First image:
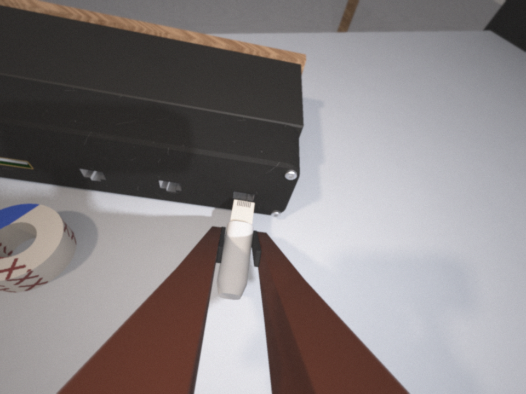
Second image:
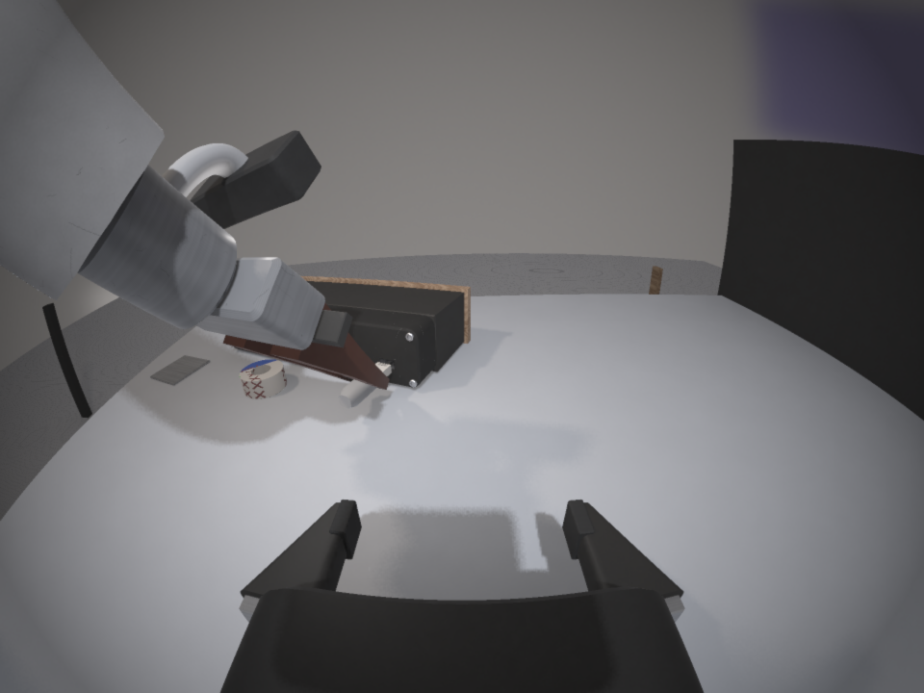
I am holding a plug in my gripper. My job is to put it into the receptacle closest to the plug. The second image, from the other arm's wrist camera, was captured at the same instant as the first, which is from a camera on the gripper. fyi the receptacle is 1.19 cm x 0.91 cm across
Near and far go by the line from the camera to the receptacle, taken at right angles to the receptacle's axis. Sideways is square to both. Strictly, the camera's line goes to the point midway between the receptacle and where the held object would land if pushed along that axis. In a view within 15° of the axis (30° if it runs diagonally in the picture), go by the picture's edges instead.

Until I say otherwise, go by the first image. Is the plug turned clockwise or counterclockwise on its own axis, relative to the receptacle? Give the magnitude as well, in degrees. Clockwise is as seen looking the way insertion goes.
clockwise, 1°
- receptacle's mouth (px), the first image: [243, 196]
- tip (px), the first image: [243, 204]
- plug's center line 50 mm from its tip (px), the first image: [230, 292]
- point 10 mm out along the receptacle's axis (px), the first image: [241, 210]
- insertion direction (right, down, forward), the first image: [0.06, -0.81, 0.59]
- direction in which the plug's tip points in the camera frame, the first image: [0.08, -0.81, 0.58]
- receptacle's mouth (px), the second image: [387, 363]
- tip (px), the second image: [384, 367]
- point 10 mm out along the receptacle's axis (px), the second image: [380, 369]
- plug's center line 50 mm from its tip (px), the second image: [346, 400]
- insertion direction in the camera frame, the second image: [0.34, -0.39, 0.86]
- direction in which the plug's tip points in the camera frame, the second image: [0.36, -0.40, 0.85]
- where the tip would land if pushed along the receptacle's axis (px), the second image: [388, 364]
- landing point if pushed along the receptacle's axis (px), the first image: [244, 196]
